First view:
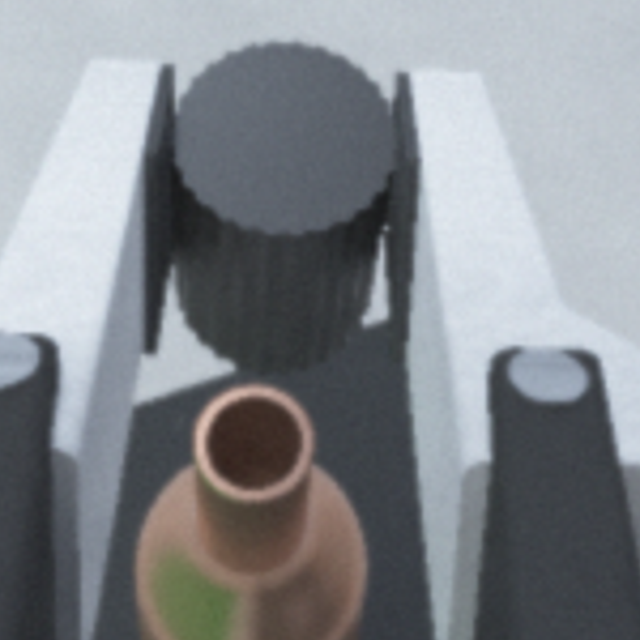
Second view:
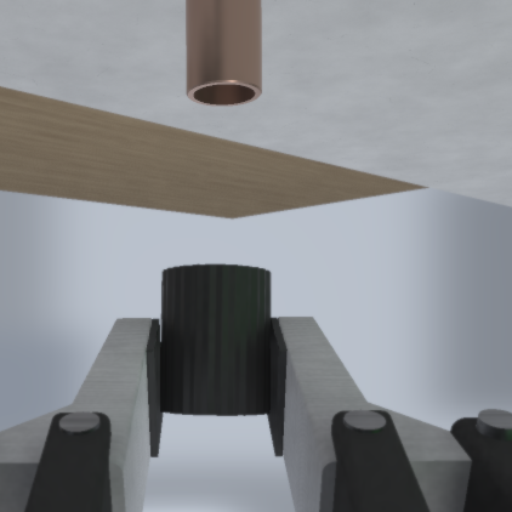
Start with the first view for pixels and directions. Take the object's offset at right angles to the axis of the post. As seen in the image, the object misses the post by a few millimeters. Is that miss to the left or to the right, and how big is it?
To the right, 1.6 mm
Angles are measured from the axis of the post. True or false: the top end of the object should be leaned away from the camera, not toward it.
True
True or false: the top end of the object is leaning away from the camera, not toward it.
False
